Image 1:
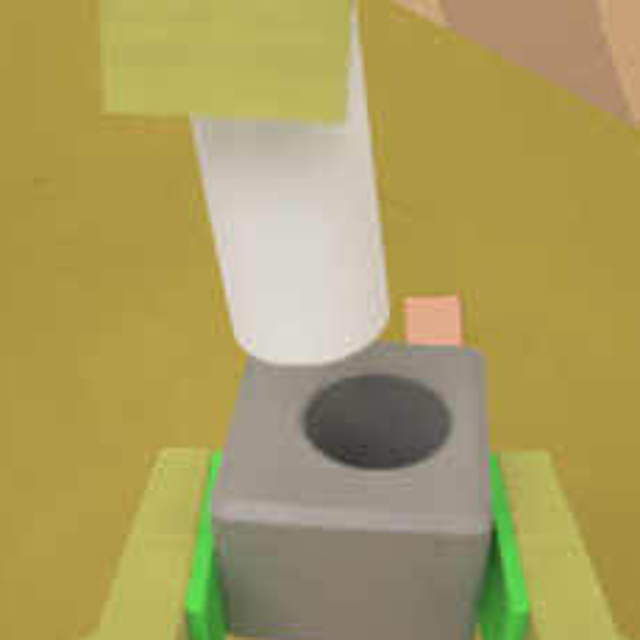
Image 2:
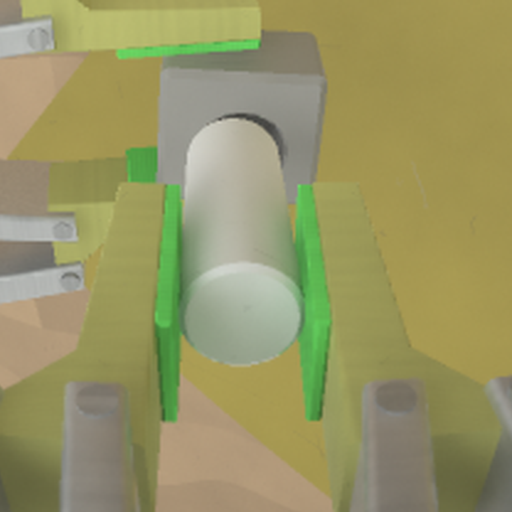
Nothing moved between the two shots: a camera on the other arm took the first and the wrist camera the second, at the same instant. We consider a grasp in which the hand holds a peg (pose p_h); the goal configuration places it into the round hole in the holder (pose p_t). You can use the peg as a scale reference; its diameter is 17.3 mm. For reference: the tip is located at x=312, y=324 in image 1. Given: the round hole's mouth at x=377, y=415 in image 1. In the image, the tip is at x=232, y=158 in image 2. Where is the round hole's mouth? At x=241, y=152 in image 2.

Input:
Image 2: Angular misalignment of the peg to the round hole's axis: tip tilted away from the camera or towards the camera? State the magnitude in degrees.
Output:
away, 7°
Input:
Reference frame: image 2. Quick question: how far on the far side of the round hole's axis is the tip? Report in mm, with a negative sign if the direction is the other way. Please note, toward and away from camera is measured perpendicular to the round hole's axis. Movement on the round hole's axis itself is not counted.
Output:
-7.6
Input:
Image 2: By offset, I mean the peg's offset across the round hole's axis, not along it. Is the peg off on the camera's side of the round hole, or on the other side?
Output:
the camera's side
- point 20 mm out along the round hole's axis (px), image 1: x=381, y=277
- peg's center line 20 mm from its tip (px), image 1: x=286, y=162
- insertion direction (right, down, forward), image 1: [-0.01, 0.87, 0.49]
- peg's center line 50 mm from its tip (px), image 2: x=241, y=306
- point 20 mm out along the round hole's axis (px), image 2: x=243, y=206
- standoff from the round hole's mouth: 15.0 mm
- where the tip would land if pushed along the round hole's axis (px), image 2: x=231, y=121
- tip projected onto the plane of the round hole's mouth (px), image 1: x=314, y=425
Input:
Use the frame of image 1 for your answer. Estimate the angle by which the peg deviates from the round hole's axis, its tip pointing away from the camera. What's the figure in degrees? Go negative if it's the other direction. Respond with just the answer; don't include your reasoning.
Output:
-1
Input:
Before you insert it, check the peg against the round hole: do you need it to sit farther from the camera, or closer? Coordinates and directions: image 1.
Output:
Farther
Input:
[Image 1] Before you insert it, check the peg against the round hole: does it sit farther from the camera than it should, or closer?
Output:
Closer
